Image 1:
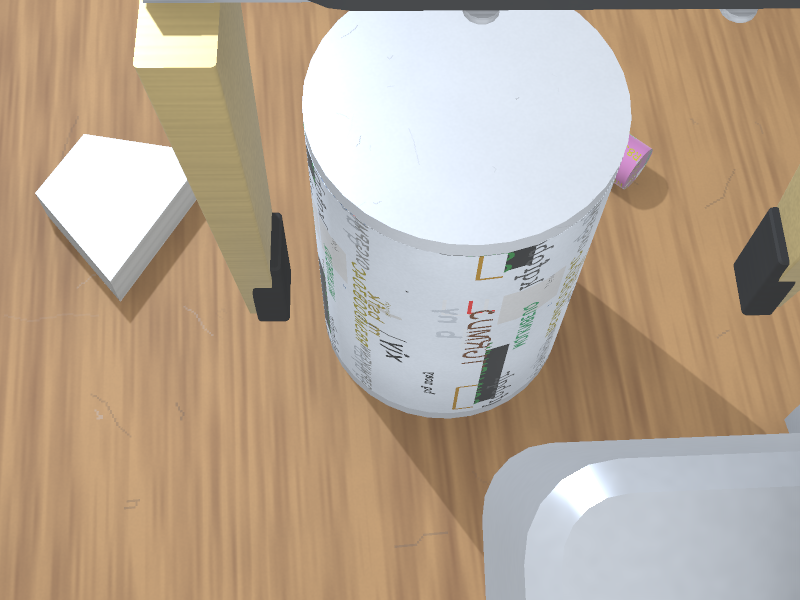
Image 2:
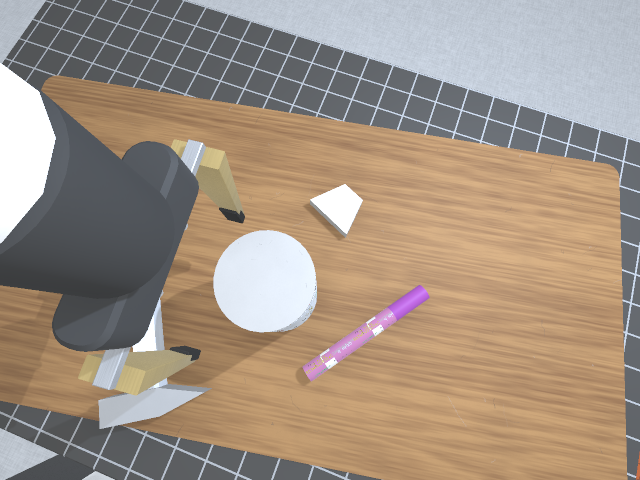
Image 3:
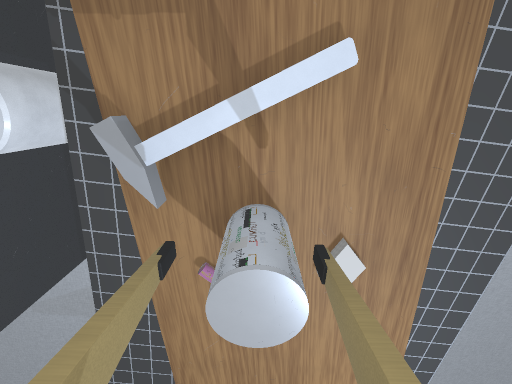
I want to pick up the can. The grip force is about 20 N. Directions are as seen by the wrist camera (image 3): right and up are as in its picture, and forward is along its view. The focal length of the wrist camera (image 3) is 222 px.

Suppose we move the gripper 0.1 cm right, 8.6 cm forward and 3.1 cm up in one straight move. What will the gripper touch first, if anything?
The can

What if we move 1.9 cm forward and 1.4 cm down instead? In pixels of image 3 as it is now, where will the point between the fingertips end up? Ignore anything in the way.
(245, 261)

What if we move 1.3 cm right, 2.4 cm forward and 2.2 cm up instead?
(261, 216)
